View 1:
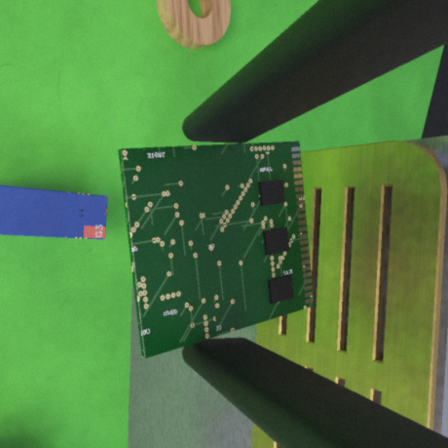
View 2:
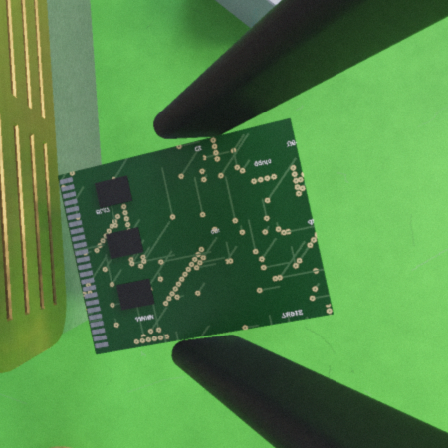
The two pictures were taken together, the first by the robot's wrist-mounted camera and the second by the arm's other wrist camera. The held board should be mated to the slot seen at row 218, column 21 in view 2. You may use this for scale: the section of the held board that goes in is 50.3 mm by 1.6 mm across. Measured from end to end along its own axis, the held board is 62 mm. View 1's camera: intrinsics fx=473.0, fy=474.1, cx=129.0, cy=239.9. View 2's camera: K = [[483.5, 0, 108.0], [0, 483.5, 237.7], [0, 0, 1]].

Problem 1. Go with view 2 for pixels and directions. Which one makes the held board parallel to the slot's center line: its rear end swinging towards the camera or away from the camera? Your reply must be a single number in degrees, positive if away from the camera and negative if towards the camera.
-1

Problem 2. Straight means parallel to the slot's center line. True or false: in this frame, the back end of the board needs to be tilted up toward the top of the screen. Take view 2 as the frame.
False

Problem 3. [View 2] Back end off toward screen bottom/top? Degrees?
Toward screen top, 8°

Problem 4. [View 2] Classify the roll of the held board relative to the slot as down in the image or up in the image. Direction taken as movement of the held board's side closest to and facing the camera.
down

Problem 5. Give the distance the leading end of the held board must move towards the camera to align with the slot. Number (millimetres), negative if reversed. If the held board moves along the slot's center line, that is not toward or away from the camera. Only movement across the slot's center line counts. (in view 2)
5.1

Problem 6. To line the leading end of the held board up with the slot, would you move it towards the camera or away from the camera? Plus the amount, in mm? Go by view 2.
towards, 5.1 mm

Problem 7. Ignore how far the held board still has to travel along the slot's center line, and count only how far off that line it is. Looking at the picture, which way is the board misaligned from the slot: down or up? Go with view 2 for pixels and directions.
Down
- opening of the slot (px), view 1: [345, 269]
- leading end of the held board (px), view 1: [305, 224]
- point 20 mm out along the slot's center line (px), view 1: [303, 272]
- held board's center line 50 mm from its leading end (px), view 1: [173, 247]
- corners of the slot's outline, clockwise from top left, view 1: [346, 187], [353, 187], [345, 351], [338, 349]
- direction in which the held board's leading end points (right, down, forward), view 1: [0.85, -0.13, 0.51]
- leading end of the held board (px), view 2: [76, 264]
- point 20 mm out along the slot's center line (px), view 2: [92, 211]
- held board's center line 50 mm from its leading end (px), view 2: [261, 226]
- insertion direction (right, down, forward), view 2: [-0.97, 0.08, 0.21]
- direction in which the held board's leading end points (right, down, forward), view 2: [-0.96, 0.21, 0.19]
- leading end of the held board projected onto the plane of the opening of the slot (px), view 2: [32, 267]
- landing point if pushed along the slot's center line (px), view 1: [331, 225]
